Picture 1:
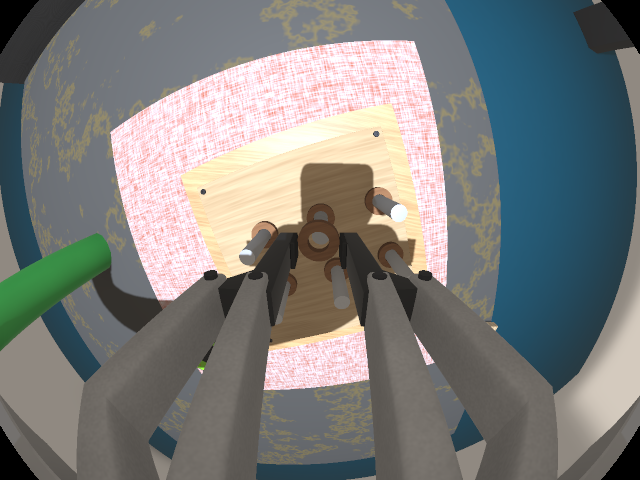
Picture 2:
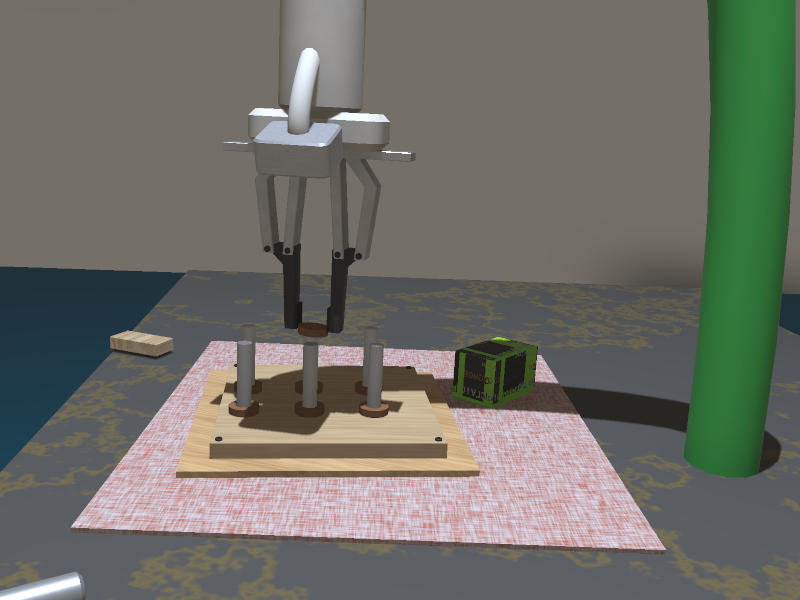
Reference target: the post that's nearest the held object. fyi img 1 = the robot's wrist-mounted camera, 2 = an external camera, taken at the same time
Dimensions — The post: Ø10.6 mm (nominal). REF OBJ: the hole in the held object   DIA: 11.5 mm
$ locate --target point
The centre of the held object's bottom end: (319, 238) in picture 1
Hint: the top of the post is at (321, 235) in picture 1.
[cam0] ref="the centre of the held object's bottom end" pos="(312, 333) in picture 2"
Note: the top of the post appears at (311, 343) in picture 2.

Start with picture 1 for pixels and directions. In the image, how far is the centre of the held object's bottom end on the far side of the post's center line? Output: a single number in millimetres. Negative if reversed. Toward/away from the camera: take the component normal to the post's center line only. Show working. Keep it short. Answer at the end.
Picture 1: leading end at (319, 238), post at (321, 235)
Picture 2: leading end at (312, 333), post at (311, 343)
Let g be the gap along the axis, d the offset away from picture 1's camera, and s the offset to the right in picture 1
s ≈ -1.1 mm
In picture 1 it looks 1.6 mm out along the axis: 0.29 g + 0.96 d + 0.01 s = 1.6
In picture 2 it looks 7.4 mm out along the axis: 0.96 g + 0.27 d + 0.08 s = 7.4
Solving: g = 8.0 mm, d = -0.7 mm
=> -0.7

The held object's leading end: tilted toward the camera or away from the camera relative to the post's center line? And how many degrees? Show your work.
Leading end at (319, 238)
10 mm back along its center line: (317, 245)
If it were straight, that would be at (319, 244)
The difference has a component of 0.6 px away from the camera
At about 1.87 px/mm, that's 0.6 / 1.87 = 0.3 mm
Its tail end leans asin(0.3 / 10) = 2° that way, so its leading end points toward the camera
=> 2° toward

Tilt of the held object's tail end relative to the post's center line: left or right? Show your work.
Leading end at (319, 238)
10 mm back along its center line: (317, 245)
If it were straight, that would be at (319, 244)
The difference has a component of 1.3 px left
At about 1.98 px/mm, that's 1.3 / 1.98 = 0.7 mm
Its tail end leans asin(0.7 / 10) = 4° that way, so its leading end points right
=> Left
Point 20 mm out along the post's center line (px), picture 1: (321, 247)
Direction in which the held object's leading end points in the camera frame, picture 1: [0.07, -0.33, 0.94]
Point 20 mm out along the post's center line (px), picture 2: (312, 317)
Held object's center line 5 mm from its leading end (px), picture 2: (313, 326)
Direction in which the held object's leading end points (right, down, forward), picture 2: [-0.12, 0.97, 0.20]
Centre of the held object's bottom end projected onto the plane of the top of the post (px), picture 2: (312, 344)
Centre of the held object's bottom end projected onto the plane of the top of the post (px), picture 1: (319, 234)
